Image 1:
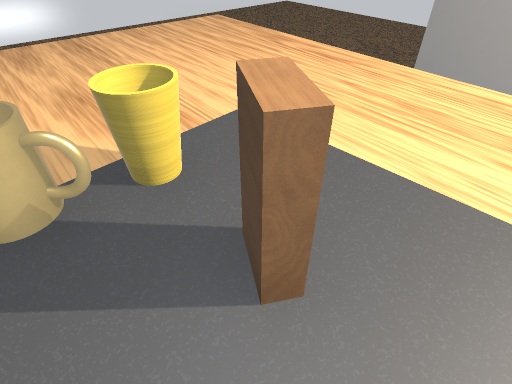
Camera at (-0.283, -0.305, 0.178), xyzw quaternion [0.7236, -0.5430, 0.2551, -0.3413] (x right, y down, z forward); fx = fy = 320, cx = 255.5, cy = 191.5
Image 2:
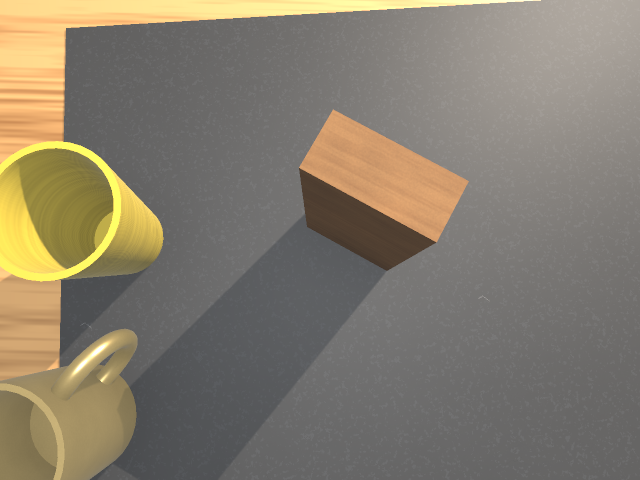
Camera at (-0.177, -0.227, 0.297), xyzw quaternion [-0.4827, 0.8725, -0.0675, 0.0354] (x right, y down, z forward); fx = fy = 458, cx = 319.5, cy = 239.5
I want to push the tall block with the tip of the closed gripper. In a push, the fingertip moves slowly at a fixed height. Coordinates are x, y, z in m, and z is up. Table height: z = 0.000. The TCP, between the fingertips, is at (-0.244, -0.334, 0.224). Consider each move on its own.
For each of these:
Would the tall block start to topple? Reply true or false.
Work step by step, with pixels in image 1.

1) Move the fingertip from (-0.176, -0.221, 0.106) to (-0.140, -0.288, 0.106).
Center of mass: (273, 191)
Path: (142, 137) to (304, 120)
The push is 0.106 m up, and the edge of the base is 0.014 m past the center of mass.
Tipping takes table friction over about 0.1, and most tables have more.
Answer: true

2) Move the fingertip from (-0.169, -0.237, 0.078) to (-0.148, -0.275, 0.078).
Center of mass: (273, 191)
Path: (190, 182) to (272, 171)
The push is 0.078 m up, and the edge of the base is 0.014 m past the center of mass.
Tipping takes table friction over about 0.2, and most tables have more.
Answer: true
